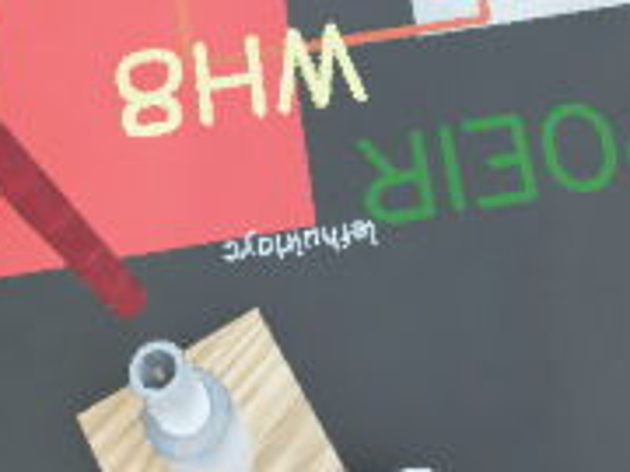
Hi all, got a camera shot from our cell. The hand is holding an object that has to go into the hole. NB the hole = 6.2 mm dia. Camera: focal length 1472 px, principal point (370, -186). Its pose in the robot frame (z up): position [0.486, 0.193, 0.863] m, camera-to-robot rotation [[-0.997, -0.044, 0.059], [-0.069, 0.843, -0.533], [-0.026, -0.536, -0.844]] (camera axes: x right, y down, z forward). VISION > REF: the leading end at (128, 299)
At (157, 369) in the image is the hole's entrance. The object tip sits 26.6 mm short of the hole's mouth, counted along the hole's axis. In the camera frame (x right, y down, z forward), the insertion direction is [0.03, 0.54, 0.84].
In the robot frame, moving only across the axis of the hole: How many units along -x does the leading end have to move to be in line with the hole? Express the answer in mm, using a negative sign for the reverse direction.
1.0
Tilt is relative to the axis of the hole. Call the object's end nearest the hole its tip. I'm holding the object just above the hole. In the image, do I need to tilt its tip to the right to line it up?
No
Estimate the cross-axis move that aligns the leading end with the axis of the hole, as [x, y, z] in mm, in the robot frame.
[-1.0, 4.3, 0.0]
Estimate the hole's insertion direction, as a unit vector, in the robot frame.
[0.00, 0.00, -1.00]
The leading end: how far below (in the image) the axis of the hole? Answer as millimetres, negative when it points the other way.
-4.4
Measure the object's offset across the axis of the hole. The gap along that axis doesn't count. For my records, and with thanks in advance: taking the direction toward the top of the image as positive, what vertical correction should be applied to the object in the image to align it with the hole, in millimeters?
-4.4 mm
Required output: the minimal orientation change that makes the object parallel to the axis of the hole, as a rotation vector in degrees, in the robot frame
[0, -4, 0]
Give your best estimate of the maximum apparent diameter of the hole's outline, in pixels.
41 px
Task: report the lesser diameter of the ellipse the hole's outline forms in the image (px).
37 px
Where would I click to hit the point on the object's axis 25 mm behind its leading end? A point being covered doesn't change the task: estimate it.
(83, 250)
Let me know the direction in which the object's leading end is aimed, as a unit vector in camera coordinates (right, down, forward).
[0.10, 0.54, 0.84]
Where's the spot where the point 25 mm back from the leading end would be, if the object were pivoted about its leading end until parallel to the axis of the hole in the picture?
(97, 251)
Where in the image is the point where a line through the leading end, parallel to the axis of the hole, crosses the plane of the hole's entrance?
(155, 341)
